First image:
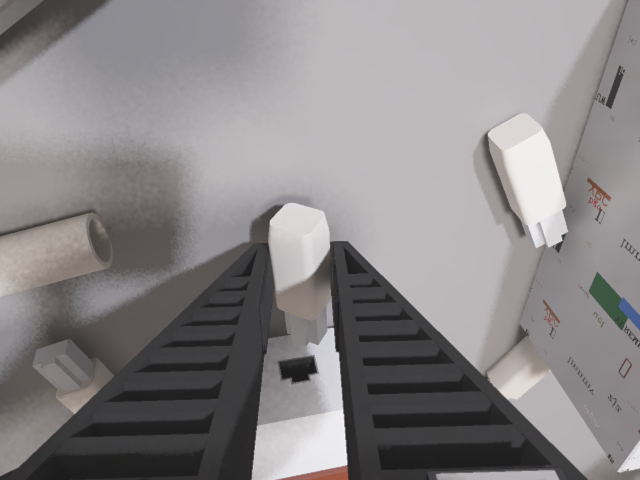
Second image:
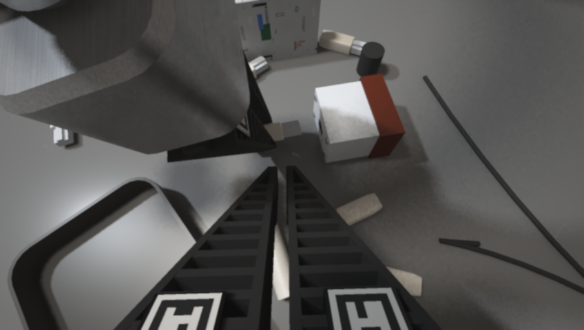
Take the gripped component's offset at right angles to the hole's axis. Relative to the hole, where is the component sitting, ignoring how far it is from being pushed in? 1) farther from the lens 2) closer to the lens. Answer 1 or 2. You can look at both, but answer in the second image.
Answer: 1
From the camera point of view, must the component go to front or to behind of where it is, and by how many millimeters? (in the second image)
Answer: To front, 2.5 mm
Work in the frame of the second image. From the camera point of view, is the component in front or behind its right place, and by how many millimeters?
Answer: Behind, 2.5 mm
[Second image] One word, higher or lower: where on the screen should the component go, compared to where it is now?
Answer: lower
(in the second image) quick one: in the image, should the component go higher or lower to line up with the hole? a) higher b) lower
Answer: b
